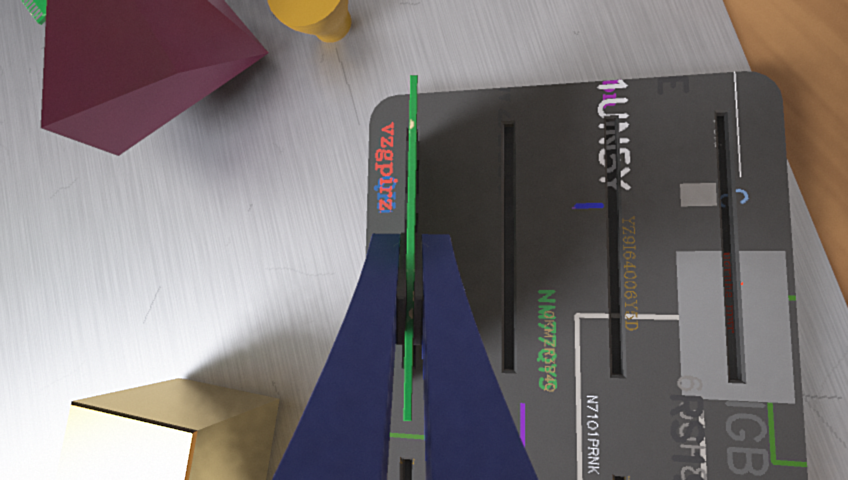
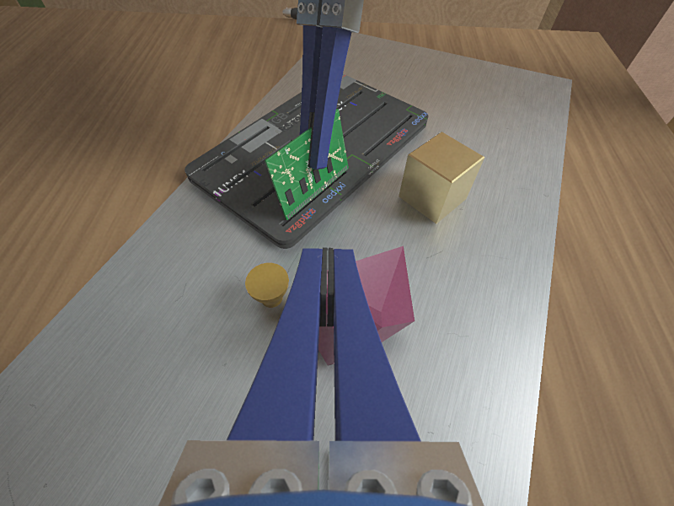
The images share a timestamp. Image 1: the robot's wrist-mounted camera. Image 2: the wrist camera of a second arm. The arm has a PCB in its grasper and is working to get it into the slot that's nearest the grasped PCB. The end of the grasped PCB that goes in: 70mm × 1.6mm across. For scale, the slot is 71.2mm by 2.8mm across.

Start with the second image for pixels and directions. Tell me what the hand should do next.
Tilt the PCB's tail end 10° to the right and 9° nearer to the camera, pivoting on its leading end. Move the PCB 3.2 mm to the left and 3.5 mm nearer to the camera. Then guide it straight in.
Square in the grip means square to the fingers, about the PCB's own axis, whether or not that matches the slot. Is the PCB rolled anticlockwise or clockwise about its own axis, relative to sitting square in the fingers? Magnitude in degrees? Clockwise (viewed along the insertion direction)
0°
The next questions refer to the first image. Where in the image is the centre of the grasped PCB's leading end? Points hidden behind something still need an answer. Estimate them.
(410, 260)
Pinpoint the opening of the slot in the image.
(410, 244)
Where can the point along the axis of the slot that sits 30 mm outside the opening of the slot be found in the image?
(382, 230)
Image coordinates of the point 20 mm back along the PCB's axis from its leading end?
(410, 254)
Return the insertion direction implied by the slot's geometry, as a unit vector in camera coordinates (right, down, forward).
[0.20, 0.12, 0.97]
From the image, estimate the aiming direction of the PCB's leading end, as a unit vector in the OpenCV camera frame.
[-0.03, 0.12, 0.99]
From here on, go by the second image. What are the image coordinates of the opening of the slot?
(314, 196)
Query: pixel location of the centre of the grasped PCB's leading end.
(318, 192)
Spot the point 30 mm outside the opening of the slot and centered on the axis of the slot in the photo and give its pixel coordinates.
(313, 165)
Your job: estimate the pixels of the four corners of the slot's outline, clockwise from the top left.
(280, 223), (343, 170), (345, 172), (283, 225)
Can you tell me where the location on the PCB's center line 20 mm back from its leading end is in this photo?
(313, 170)
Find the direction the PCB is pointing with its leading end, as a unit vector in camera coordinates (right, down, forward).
[0.16, 0.67, 0.72]
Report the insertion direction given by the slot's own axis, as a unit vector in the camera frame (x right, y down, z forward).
[-0.01, 0.57, 0.82]
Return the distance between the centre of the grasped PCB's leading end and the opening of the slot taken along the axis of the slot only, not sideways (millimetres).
0.3
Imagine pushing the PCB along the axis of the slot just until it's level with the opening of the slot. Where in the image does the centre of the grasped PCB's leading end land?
(318, 193)
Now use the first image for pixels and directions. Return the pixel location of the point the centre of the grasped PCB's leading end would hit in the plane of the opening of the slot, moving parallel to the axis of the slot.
(410, 260)
